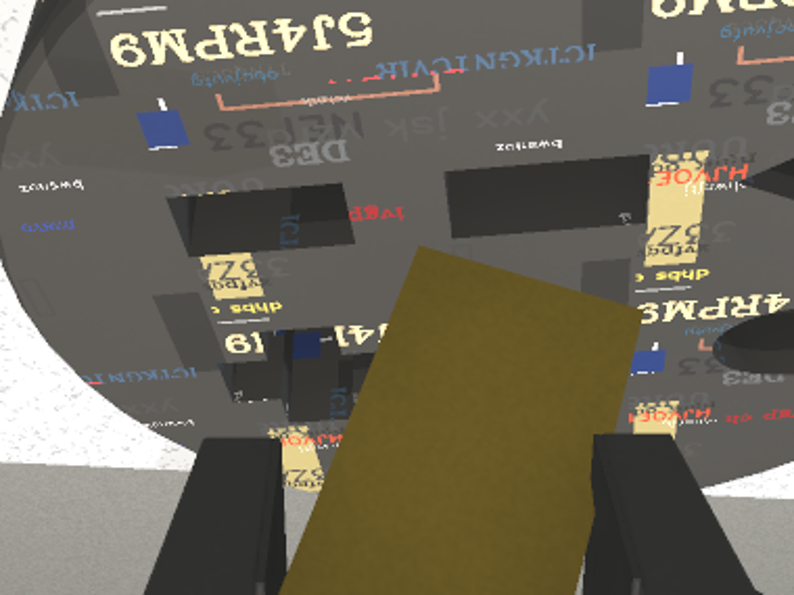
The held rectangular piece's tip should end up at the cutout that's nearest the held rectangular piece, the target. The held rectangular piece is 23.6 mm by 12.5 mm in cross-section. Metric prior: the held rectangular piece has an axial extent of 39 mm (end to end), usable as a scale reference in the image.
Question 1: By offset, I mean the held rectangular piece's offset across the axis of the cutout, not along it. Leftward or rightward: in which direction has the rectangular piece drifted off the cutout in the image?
Leftward
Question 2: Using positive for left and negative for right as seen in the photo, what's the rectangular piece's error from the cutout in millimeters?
+4 mm
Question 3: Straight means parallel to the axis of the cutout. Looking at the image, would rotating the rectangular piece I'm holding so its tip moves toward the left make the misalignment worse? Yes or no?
No
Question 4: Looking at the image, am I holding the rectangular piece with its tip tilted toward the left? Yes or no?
No
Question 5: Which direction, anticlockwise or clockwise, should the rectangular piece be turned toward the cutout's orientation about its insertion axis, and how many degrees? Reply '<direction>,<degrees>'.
anticlockwise,7
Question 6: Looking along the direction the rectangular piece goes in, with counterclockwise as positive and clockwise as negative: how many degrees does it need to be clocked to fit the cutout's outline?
7°
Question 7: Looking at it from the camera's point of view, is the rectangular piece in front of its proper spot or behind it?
front
